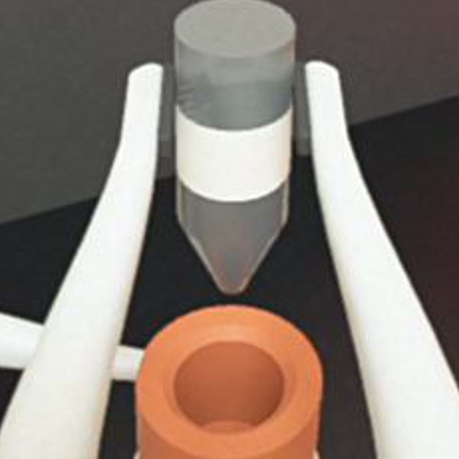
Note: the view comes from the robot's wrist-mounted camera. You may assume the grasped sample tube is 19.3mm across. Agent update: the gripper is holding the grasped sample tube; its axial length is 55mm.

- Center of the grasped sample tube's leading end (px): (231, 284)
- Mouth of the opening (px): (229, 376)
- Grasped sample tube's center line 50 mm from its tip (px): (234, 54)
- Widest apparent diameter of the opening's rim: 112 px
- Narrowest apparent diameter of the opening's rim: 92 px
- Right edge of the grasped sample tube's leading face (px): (244, 284)
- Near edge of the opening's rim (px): (228, 425)
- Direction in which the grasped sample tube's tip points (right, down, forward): [-0.04, 0.88, 0.46]
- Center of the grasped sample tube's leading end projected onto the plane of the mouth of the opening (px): (230, 322)
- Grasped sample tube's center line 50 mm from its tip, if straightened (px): (238, 57)
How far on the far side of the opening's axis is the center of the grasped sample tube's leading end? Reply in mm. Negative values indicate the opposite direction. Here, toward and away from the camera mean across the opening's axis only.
12.6
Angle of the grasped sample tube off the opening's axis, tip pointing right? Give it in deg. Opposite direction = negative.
0.8
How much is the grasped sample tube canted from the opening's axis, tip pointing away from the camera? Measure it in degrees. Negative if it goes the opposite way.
-1.2
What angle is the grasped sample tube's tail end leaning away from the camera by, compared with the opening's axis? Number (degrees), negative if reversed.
1.2
